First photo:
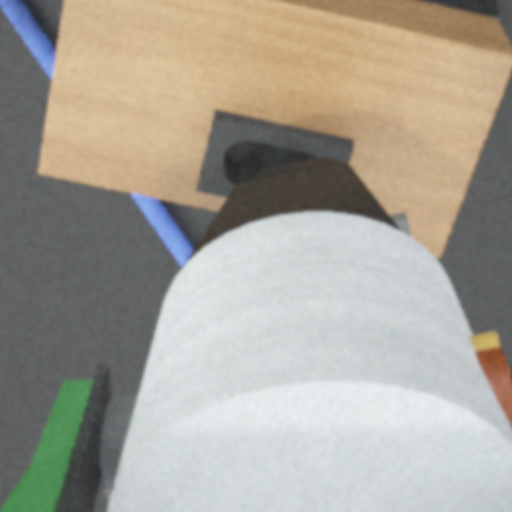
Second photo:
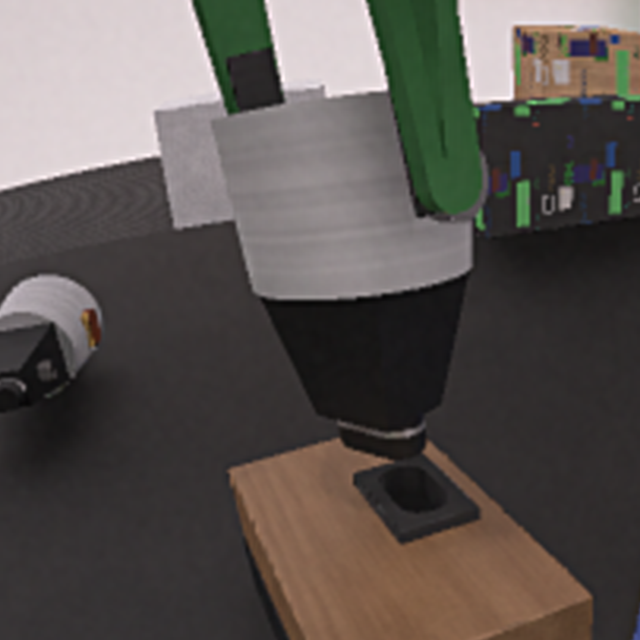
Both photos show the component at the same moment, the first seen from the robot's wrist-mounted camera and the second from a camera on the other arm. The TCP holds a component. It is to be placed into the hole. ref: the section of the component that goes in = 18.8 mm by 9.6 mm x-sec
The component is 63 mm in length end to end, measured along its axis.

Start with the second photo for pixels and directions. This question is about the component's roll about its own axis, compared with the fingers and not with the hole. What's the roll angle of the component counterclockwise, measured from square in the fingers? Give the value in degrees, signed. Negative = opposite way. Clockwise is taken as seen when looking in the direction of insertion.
13
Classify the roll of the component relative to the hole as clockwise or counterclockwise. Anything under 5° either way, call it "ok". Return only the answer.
Counterclockwise
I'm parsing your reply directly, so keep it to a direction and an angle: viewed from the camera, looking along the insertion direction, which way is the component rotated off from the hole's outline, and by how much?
counterclockwise 26°
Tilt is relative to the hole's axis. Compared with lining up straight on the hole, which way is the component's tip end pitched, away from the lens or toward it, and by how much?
Toward the lens, 3°
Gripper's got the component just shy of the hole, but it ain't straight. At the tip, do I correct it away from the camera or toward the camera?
Away
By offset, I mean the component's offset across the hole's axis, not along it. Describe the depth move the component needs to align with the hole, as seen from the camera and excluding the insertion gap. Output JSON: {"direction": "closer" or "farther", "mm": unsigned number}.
{"direction": "closer", "mm": 2.5}
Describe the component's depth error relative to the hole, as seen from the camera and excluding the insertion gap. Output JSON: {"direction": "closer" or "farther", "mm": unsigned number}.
{"direction": "farther", "mm": 2.5}
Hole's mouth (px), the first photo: (274, 170)
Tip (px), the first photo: (299, 185)
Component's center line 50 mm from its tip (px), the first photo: (314, 429)
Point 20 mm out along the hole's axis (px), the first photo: (270, 237)
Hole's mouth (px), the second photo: (412, 488)
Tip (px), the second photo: (383, 444)
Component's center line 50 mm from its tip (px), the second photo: (347, 175)
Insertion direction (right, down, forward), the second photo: [0.13, 0.86, 0.50]
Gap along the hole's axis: 8.7 mm
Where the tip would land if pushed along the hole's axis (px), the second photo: (388, 484)
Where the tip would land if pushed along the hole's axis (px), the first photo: (299, 158)
